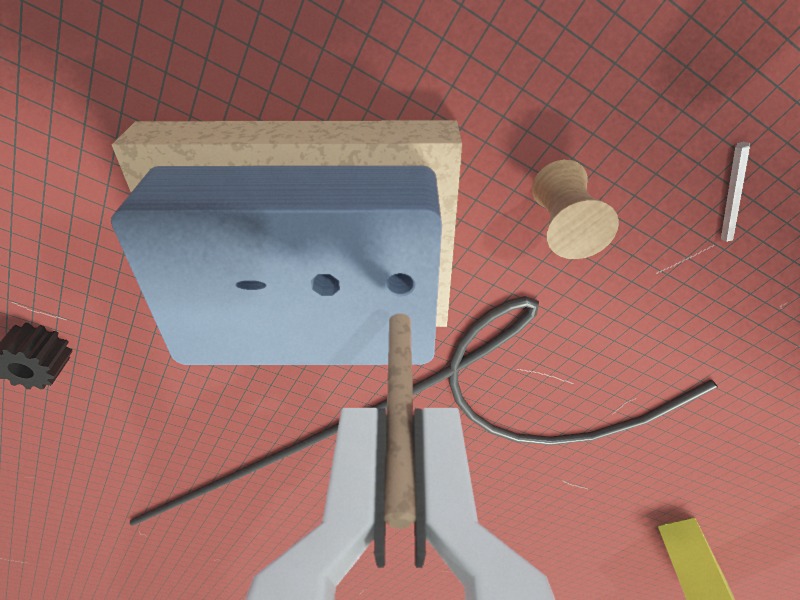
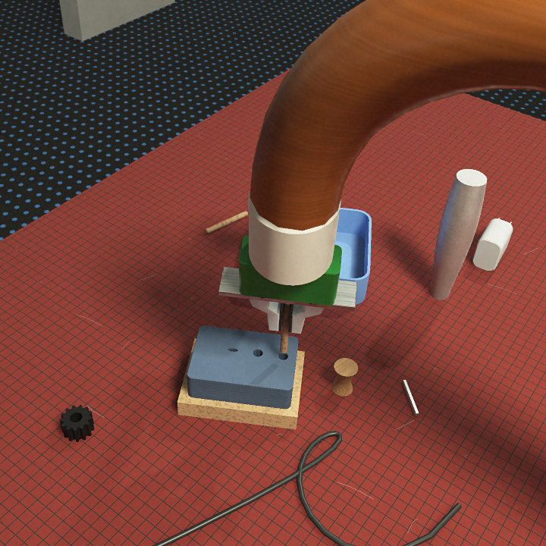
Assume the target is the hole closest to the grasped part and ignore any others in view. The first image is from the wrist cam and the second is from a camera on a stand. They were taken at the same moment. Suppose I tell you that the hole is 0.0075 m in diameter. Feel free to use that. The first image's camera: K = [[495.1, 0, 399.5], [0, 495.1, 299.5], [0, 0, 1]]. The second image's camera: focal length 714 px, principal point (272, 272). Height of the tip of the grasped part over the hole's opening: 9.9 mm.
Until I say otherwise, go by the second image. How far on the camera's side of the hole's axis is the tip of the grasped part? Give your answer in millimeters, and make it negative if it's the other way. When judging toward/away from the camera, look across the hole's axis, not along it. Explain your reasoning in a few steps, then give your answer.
The second image: tip at (283, 351), hole at (283, 356)
The first image: tip at (400, 319), hole at (400, 284)
Let g be the gap along the axis, d the offset away from the second image's camera, and s the offset to the right in the second image
s ≈ -0.2 mm
In the second image it looks 3.8 mm out along the axis: 0.66 g + 0.75 d = 3.8
In the first image it looks 9.1 mm out along the axis: 0.64 g - 0.77 d - 0.03 s = 9.1
Solving: g = 9.9 mm, d = -3.6 mm
Answer: +3.6
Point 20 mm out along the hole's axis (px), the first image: (400, 336)
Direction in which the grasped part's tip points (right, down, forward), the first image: [0.00, -0.66, 0.75]
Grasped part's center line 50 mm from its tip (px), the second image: (287, 306)
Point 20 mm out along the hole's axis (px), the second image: (284, 339)
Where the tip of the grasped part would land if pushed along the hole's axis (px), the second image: (282, 359)
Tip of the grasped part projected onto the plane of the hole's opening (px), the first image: (400, 295)
